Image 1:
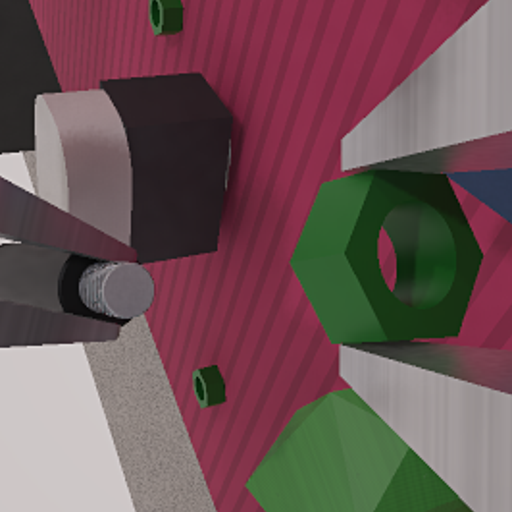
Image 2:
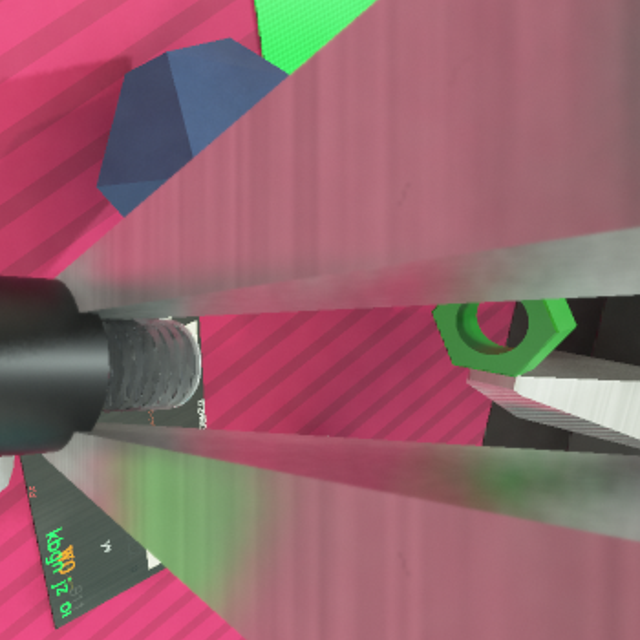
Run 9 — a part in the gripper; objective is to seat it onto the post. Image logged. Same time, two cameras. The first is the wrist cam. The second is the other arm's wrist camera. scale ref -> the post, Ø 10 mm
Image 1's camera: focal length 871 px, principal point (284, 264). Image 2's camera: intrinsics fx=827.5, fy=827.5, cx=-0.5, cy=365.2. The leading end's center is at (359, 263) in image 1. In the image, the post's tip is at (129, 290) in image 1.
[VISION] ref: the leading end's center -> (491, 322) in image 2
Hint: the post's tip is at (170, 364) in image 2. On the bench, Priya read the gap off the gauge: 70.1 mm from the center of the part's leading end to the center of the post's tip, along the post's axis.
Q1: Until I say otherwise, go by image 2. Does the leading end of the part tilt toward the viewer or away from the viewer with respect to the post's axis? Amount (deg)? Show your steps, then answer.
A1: Leading end at (491, 322)
10 mm back along its center line: (514, 314)
If it were straight, that would be at (522, 323)
The difference has a component of 7.6 px away from the viewer
At about 6.54 px/mm, that's 7.6 / 6.54 = 1.2 mm
Its back end leans asin(1.2 / 10) = 7° that way, so its leading end points toward the viewer
Answer: toward, 7°

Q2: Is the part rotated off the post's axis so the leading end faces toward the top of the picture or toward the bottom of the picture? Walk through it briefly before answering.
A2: Leading end at (491, 322)
10 mm back along its center line: (514, 314)
If it were straight, that would be at (522, 323)
The difference has a component of 8.7 px toward the top of the picture
At about 6.11 px/mm, that's 8.7 / 6.11 = 1.4 mm
Its back end leans asin(1.4 / 10) = 8° that way, so its leading end points toward the bottom of the picture
Answer: down

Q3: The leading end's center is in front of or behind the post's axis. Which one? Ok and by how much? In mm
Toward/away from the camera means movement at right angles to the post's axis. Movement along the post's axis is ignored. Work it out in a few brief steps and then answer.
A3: Image 2: leading end at (491, 322), post at (170, 364)
Image 1: leading end at (359, 263), post at (129, 290)
Let g be the gap along the axis, d the offset away from image 2's camera, and s the offset downward in image 2
s ≈ -6.1 mm
In image 2 it looks 49.3 mm out along the axis: 0.71 g - 0.71 d - 0.03 s = 49.3
In image 1 it looks 22.8 mm out along the axis: 0.31 g + 0.95 d - 0.04 s = 22.8
Solving: g = 70.1 mm, d = 0.9 mm
Answer: behind, 0.9 mm

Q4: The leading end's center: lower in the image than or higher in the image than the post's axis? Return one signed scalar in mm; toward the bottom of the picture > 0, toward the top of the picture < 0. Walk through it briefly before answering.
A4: Leading end at (491, 322), post at (170, 364)
Gap along the axis ≈ 70.1 mm
Pushed straight on, it lands at (167, 309)
Its miss has a component of 55.1 px toward the top of the picture
Scale that way ≈ 9.09 px/mm
Offset = 55.1 / 9.09 = 6.1 mm
Answer: -6.1
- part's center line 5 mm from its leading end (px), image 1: (393, 258)
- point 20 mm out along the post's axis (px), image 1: (170, 296)
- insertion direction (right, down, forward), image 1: [-0.47, -0.02, 0.88]
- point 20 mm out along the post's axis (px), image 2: (287, 362)
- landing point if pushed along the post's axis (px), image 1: (139, 257)
